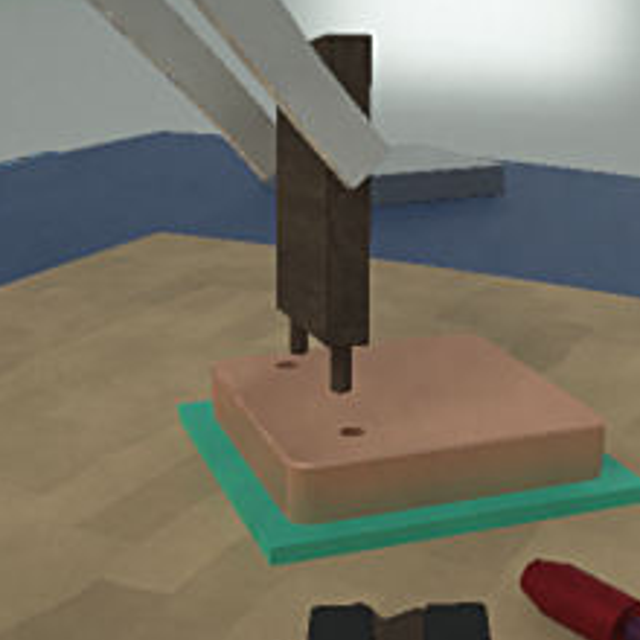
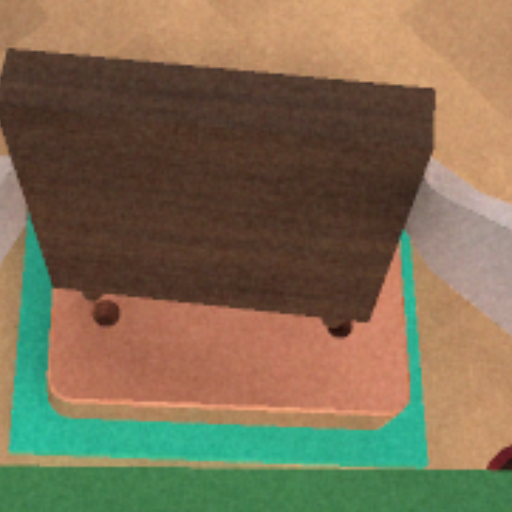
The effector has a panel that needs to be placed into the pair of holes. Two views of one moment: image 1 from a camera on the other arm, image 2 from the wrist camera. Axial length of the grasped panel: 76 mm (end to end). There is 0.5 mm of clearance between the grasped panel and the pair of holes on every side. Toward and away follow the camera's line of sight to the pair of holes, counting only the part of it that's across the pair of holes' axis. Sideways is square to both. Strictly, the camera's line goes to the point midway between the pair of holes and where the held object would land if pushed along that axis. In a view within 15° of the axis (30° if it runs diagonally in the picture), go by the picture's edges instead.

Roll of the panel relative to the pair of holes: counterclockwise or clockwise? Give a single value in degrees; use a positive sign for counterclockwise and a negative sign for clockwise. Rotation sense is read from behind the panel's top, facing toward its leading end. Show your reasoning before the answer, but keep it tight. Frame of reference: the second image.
Across its leading end, its midline runs from (82, 290) to (343, 319)
Matched to the pair of holes, that would run from (80, 303) to (343, 305)
So it's rolled about 7° clockwise
Final answer: -7

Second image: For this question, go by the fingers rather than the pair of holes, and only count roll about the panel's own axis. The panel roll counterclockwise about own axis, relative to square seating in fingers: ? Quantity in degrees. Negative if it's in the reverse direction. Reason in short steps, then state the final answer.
Across its leading end, its midline runs from (82, 290) to (343, 319)
Square in the fingers, that would run from (80, 303) to (343, 305)
So it's rolled about 6° clockwise
Final answer: -6

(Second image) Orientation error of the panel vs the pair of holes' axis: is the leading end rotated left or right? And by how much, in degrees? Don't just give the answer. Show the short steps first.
Leading end at (211, 304)
50 mm back along its center line: (213, 186)
If it were straight, that would be at (254, 200)
The difference has a component of 43.8 px left
At about 6.33 px/mm, that's 43.8 / 6.33 = 6.9 mm
Its top leans asin(6.9 / 50) = 8° that way, so its leading end points right
Final answer: right, 8°
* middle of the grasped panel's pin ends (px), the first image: (318, 371)
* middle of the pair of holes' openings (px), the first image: (317, 395)
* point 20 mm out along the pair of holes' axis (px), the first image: (317, 314)
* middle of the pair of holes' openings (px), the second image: (224, 319)
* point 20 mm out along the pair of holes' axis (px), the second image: (239, 285)
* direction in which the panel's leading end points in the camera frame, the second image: [0.02, 0.46, 0.89]
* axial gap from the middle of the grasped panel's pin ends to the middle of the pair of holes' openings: 4.9 mm
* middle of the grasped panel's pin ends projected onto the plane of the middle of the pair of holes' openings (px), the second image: (208, 312)
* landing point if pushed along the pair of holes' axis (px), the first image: (318, 390)

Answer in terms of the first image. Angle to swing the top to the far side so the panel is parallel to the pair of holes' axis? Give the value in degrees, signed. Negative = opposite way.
-8
